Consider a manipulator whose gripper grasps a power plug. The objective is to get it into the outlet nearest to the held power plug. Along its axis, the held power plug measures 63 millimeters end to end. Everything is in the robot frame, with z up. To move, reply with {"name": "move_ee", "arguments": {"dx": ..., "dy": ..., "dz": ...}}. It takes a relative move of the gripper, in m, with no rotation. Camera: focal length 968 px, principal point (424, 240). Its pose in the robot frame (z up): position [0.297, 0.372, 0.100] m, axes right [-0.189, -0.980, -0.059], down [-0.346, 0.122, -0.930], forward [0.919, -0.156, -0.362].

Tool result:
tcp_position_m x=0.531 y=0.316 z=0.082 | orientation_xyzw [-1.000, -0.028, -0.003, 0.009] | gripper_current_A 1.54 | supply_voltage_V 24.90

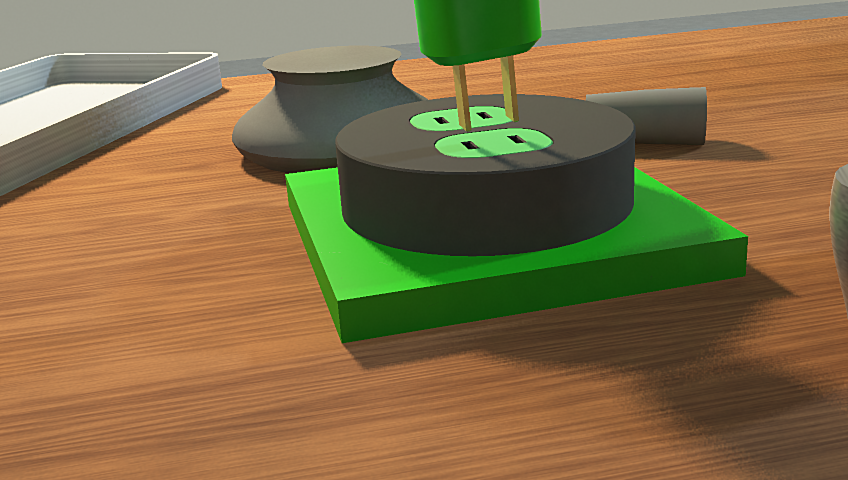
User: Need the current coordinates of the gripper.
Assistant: x=0.531 y=0.316 z=0.082
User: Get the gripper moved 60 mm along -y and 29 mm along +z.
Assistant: {"name": "move_ee", "arguments": {"dx": 0.000, "dy": -0.060, "dz": 0.029}}
